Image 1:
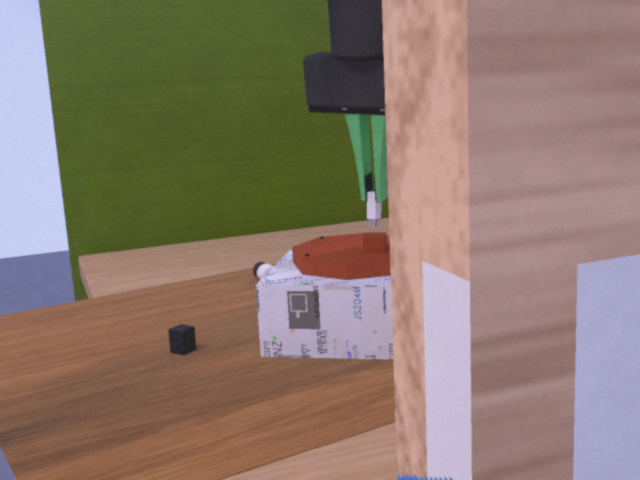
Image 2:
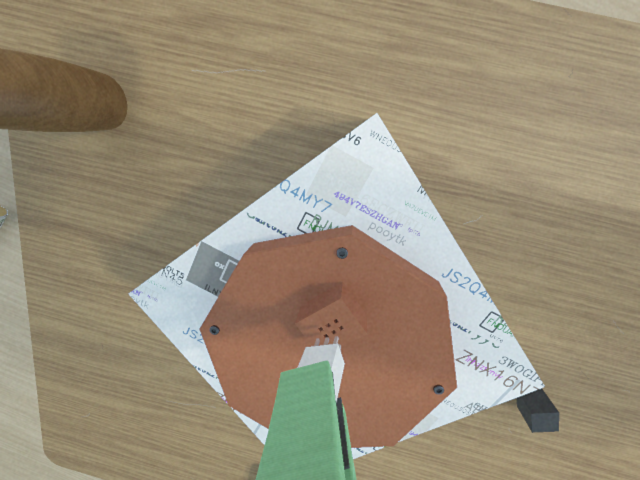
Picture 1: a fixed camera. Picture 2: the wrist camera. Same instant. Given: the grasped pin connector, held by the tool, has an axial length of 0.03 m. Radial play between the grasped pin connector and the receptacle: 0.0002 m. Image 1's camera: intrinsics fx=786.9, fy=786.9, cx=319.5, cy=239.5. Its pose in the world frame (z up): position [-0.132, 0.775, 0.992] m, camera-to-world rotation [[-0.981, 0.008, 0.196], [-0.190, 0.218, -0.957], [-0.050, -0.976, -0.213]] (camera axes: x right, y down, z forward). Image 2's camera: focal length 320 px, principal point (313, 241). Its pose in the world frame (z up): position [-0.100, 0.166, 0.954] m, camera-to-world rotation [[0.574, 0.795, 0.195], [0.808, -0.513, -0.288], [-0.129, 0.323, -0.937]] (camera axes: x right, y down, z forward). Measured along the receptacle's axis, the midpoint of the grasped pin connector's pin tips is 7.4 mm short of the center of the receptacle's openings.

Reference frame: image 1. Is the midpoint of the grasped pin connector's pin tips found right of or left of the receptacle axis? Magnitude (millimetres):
0.5 mm left
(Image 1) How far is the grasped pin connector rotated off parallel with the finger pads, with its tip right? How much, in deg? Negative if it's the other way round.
+1.4
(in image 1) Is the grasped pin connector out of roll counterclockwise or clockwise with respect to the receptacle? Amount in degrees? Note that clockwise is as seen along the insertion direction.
18.3° clockwise
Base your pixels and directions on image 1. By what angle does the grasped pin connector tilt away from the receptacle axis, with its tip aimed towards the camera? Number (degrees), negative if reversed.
+4.5
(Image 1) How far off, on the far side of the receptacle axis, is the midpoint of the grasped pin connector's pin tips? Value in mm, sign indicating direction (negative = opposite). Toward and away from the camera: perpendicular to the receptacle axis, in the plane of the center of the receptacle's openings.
+0.6
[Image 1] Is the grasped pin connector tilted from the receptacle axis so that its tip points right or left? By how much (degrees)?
3.8° left
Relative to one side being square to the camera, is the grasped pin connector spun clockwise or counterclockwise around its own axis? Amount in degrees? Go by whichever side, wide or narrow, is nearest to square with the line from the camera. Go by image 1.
Can't tell exactly from this view: somewhere between 63.0° clockwise and 13.0° clockwise. A closer look or another angle would help.
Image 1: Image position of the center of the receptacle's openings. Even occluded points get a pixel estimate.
(374, 235)
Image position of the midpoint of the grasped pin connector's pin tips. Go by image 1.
(373, 226)
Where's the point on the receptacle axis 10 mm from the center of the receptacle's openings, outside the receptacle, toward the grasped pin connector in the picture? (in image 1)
(374, 223)
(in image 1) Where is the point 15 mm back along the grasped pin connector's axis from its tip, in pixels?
(374, 208)
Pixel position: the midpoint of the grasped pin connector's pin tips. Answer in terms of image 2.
(328, 342)
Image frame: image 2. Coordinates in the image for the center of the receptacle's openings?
(330, 329)
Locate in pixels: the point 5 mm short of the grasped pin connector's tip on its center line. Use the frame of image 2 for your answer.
(326, 351)
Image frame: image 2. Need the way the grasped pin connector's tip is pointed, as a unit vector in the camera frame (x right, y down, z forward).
[0.23, -0.32, 0.92]
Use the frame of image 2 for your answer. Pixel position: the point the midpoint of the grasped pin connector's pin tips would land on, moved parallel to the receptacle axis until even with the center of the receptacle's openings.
(330, 330)
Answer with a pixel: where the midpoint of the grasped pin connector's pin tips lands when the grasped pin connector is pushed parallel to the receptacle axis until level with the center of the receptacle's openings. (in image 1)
(374, 234)
